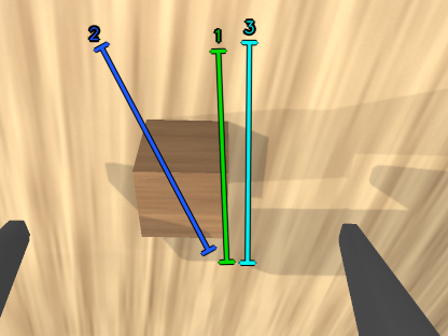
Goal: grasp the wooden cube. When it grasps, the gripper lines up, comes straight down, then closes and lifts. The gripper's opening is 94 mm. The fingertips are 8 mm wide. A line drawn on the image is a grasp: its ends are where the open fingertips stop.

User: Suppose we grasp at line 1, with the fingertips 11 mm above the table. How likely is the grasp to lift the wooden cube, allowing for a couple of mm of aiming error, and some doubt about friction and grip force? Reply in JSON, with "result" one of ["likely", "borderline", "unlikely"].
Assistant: {"result": "likely"}
